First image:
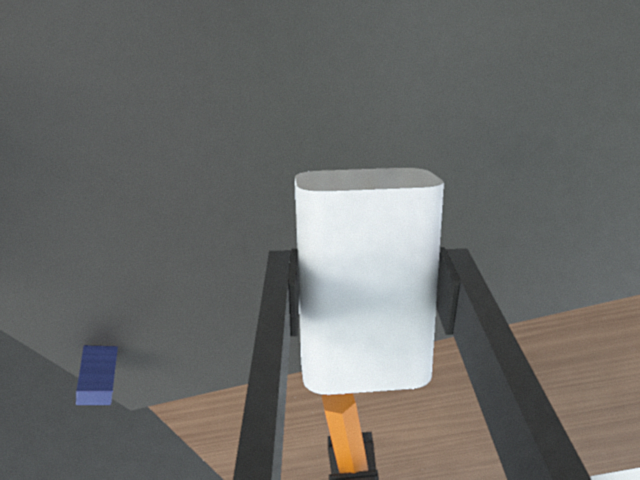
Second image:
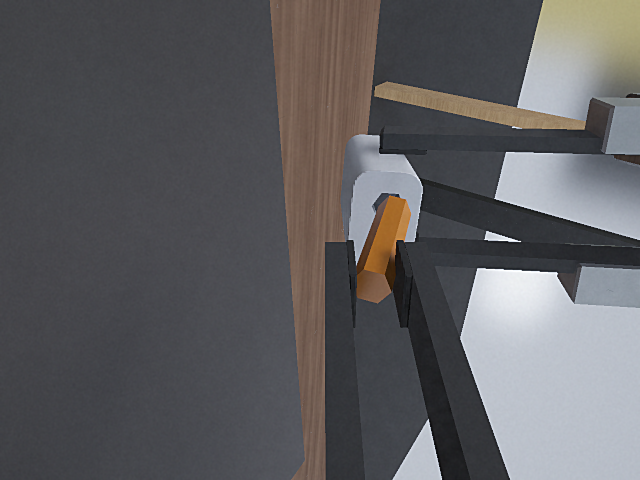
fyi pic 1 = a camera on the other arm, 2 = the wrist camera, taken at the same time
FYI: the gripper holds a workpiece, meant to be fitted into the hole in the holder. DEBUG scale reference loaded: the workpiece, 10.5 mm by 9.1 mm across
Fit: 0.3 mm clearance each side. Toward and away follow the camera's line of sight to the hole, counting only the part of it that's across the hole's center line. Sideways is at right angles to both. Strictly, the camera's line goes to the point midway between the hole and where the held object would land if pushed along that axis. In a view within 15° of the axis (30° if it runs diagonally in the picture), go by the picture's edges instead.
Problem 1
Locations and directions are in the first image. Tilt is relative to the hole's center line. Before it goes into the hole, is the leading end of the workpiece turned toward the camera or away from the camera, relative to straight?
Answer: toward
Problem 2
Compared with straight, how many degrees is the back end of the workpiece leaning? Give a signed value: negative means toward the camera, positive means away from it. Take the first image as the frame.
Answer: +16°
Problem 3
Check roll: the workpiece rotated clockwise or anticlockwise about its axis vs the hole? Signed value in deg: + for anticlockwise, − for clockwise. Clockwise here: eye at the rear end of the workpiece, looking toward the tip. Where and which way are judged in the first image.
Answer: -4
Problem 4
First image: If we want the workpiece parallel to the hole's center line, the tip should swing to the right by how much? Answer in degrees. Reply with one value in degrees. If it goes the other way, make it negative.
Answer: 7
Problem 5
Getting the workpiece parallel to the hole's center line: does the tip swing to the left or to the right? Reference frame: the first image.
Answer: Right
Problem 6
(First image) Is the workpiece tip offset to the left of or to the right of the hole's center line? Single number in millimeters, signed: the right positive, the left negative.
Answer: -2.2
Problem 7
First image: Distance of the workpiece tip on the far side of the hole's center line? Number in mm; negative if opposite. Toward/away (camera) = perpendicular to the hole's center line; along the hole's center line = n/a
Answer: -1.0
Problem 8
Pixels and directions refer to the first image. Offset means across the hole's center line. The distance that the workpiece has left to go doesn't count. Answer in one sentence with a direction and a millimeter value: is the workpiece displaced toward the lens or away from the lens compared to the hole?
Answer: It is displaced 1.0 mm toward the lens.
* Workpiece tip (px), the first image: (338, 399)
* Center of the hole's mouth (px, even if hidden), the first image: (345, 370)
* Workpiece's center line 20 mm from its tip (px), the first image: (346, 440)
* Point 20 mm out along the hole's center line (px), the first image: (346, 428)
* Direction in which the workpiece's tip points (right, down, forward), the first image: [-0.16, -0.81, -0.57]
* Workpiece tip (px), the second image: (394, 210)
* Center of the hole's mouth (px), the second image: (388, 207)
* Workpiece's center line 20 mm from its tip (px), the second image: (384, 242)
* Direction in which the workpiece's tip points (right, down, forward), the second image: [0.26, -0.51, 0.82]
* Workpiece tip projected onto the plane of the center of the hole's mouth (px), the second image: (391, 200)
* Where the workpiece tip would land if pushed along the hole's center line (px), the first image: (338, 372)
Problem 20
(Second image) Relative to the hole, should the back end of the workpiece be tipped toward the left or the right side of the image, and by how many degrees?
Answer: Toward the right side, 17 degrees
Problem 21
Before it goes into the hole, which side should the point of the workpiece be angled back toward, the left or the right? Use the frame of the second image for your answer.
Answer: It should be angled back toward the left.
